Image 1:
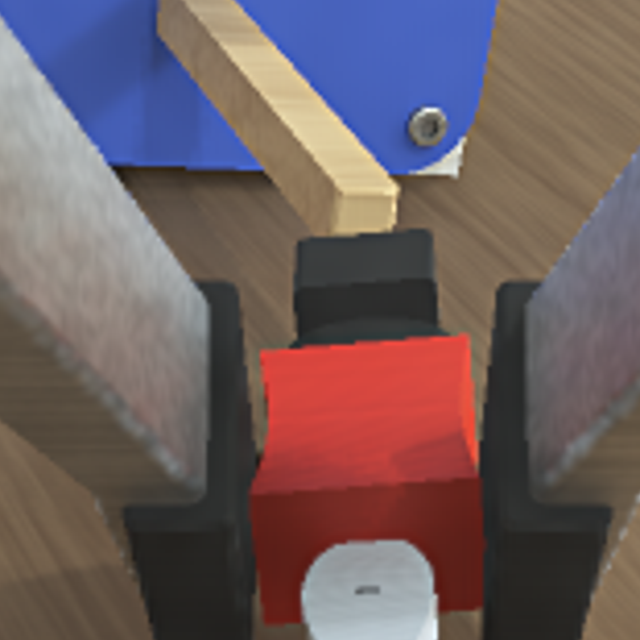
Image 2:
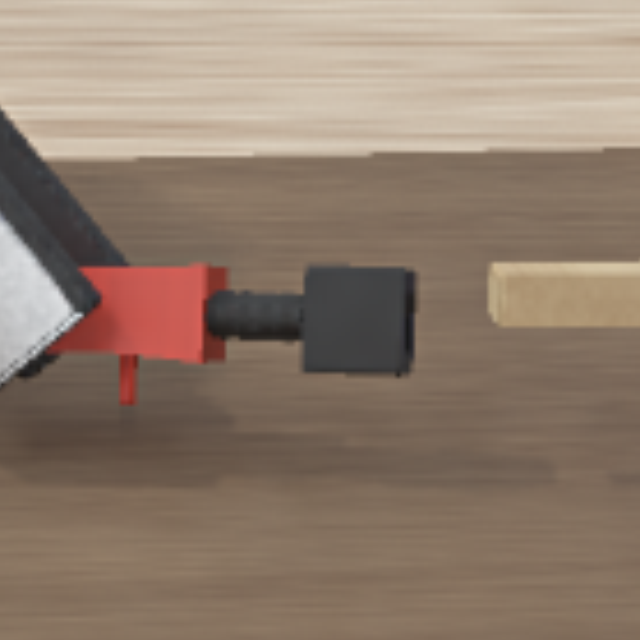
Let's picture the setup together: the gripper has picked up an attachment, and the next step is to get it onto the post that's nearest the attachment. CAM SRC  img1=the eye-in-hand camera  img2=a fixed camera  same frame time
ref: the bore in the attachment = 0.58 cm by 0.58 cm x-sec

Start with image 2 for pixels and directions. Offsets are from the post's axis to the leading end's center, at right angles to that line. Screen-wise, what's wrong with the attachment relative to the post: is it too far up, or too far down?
It's too far down on the screen.
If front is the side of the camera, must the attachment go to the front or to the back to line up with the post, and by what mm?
To the front, 2.4 mm.
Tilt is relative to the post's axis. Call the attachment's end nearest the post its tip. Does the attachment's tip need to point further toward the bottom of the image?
No
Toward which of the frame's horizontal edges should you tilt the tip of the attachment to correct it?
Toward the top edge
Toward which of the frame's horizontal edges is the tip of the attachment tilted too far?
Toward the bottom edge
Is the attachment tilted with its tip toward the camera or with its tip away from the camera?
It's tilted 18° with its tip toward the camera.
